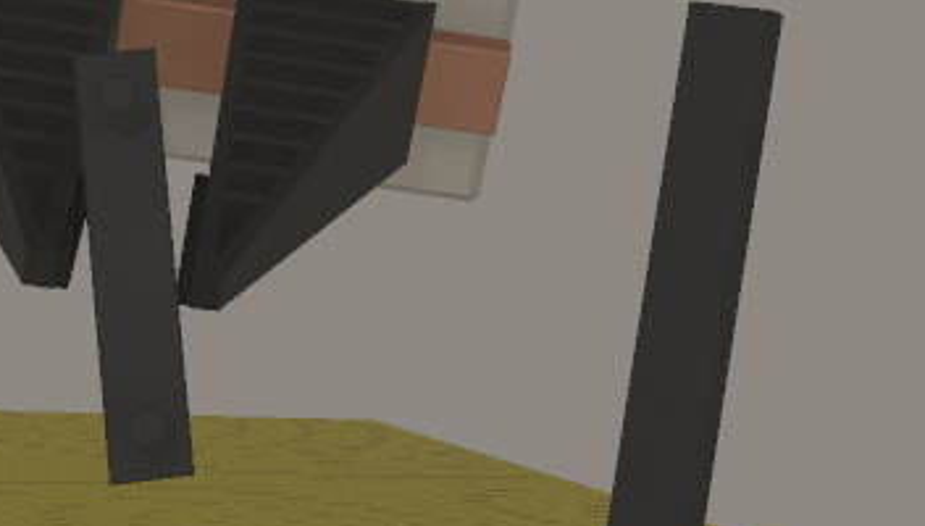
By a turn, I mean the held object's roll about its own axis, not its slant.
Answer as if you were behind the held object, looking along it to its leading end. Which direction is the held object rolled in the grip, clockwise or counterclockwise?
Clockwise
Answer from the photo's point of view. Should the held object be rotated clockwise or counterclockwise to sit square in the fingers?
Clockwise
